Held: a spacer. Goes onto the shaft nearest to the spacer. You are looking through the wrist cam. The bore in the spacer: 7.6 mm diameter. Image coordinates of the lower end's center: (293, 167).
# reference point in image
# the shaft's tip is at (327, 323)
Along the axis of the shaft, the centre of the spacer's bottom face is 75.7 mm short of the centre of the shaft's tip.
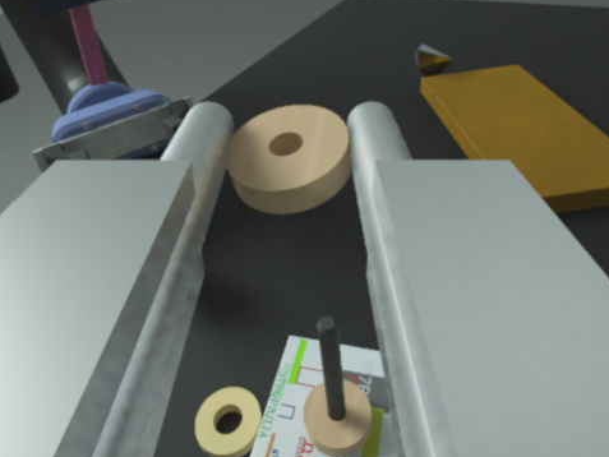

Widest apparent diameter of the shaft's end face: 14 px
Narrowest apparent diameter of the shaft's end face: 12 px
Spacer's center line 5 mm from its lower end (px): (288, 151)
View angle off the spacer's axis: 47°
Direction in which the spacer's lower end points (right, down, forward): [0.20, 0.74, 0.64]
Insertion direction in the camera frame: [0.09, 0.84, 0.54]
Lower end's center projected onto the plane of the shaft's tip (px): (319, 366)
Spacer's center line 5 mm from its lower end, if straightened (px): (290, 149)

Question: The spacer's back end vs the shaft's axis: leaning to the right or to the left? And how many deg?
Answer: 7° left

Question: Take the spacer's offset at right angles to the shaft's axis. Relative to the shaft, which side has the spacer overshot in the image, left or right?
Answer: Left

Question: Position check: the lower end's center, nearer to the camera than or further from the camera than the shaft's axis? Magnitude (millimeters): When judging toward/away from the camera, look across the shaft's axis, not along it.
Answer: 15.0 mm nearer

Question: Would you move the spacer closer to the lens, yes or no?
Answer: No

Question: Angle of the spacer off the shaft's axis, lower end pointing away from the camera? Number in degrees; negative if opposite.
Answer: +8

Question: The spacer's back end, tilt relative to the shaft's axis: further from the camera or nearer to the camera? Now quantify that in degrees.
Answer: 8° nearer

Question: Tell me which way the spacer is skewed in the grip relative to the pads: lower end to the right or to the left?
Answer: Right
